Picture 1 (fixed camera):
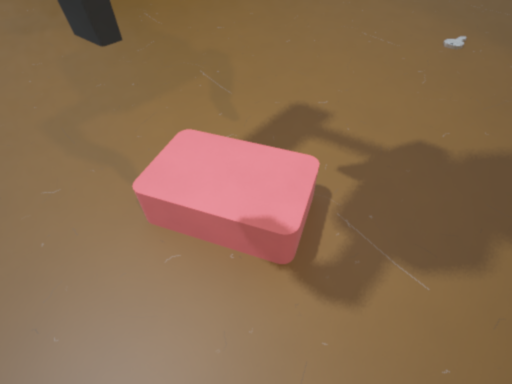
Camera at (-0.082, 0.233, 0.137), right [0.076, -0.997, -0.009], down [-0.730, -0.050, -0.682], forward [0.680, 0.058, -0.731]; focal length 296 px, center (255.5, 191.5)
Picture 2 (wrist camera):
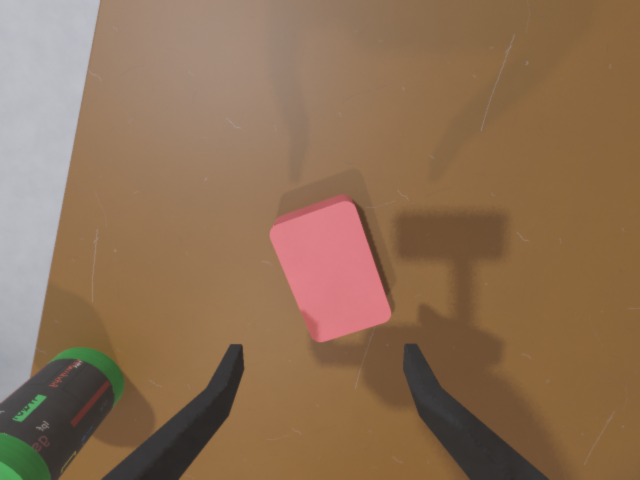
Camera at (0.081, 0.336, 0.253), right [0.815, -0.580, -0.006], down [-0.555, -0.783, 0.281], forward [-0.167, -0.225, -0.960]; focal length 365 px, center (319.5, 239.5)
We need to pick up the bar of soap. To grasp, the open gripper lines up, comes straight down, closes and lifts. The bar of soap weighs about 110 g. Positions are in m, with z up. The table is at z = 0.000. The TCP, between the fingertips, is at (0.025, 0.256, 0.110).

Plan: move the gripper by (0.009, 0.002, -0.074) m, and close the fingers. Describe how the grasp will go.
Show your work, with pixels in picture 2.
Open fingertips: (276, 279) and (389, 279)
Their height above the table: 0.036 m
Way in: clear.
Between the pads: nothing. They close 0.009 m short of it.
Answer: The fingers miss it, and close on air.
